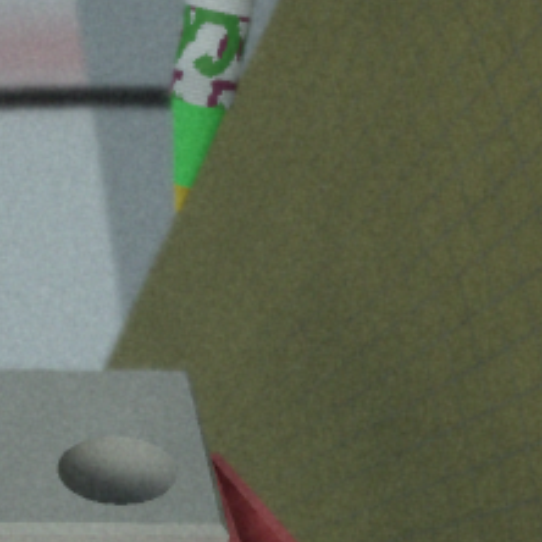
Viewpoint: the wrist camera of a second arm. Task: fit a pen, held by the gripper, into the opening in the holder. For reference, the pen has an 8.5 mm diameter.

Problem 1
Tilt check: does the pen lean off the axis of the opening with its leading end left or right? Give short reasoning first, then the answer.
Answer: Leading end at (177, 211)
20 mm back along its center line: (207, 67)
If it were straight, that would be at (185, 65)
The difference has a component of 22.4 px right
At about 7.95 px/mm, that's 22.4 / 7.95 = 2.8 mm
Its rear end leans asin(2.8 / 20) = 8° that way, so its leading end points left
Answer: left
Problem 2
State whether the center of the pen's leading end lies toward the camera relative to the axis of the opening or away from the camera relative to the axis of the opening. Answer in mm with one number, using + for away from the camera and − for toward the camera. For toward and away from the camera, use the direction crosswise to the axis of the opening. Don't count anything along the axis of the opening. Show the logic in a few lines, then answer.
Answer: Leading end at (177, 211), opening at (117, 468)
Gap along the axis ≈ 16.7 mm
Pushed straight in, it lands at (170, 323)
Its miss has a component of 145.1 px away from the camera
Scale that way ≈ 3.9 px/mm
Offset = 145.1 / 3.9 = 37.2 mm
Answer: +37.2
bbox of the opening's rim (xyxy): [57, 436, 177, 504]
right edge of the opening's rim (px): (177, 472)
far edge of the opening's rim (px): (121, 436)
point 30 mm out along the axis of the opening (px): (128, 186)
